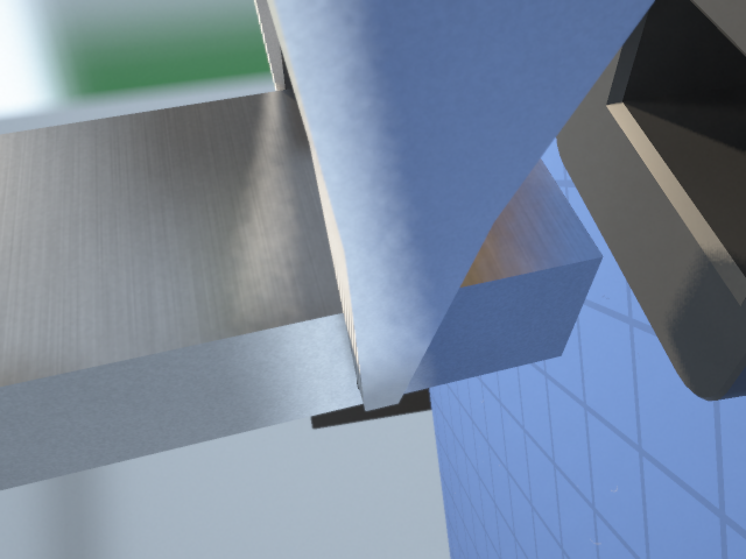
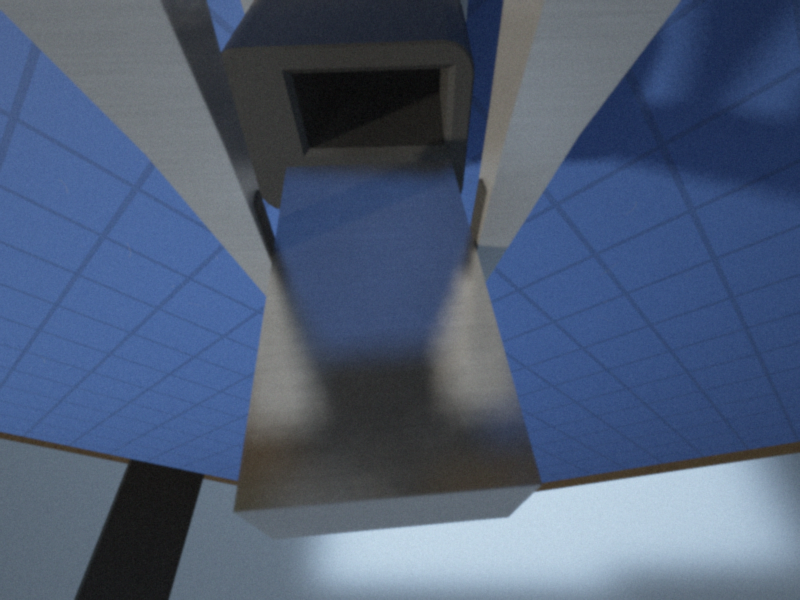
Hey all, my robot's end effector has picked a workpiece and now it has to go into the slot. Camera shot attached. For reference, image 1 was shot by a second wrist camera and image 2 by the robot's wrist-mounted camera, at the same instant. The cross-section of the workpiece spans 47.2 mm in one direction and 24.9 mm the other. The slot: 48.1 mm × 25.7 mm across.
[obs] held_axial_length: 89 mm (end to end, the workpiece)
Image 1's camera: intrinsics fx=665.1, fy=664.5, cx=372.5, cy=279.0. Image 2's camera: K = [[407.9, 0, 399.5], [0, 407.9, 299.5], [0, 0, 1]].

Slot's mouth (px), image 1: [691, 121]
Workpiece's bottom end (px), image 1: [518, 201]
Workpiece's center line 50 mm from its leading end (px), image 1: [222, 260]
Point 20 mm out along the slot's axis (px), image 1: [569, 137]
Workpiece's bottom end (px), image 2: [371, 198]
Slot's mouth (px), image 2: [372, 115]
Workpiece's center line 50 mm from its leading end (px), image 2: [380, 331]
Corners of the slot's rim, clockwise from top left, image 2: [289, 76], [449, 71], [444, 148], [308, 151]
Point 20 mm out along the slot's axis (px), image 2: [369, 150]
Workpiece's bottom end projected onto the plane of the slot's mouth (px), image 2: [375, 149]
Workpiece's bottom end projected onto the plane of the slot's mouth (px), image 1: [667, 180]
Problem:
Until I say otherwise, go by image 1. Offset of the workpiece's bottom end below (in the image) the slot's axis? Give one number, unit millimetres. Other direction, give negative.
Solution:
+9.1
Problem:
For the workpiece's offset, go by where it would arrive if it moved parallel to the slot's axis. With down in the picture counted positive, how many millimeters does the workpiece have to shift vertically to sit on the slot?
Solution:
-9.1 mm
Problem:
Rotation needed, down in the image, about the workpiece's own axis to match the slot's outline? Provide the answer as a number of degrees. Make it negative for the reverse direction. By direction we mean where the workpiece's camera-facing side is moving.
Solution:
-2.4
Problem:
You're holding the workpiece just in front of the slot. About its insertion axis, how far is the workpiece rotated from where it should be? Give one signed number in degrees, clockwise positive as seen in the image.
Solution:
+2.4°
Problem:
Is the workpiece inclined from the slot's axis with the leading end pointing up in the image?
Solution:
Yes
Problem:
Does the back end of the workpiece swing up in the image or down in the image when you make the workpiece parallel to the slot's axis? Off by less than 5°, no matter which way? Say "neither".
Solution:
neither
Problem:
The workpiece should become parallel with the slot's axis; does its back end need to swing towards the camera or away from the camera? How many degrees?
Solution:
Away, 5.3°
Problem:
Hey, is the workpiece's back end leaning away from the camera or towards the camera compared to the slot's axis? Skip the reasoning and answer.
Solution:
Towards
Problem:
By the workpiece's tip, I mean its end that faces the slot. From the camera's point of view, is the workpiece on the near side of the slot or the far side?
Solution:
The far side.
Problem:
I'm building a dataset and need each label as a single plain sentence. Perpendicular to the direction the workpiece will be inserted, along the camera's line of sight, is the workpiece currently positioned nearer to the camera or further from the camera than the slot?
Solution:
It is positioned further from the camera.
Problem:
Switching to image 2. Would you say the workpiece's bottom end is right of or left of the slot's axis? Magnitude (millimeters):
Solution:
Right, 2.2 mm
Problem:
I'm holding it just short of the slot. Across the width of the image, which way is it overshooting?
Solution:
To the right.
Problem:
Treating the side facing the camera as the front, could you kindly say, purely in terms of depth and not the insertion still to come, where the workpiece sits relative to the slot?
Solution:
Behind it
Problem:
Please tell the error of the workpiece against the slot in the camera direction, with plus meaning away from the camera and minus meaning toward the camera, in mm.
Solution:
+12.2 mm
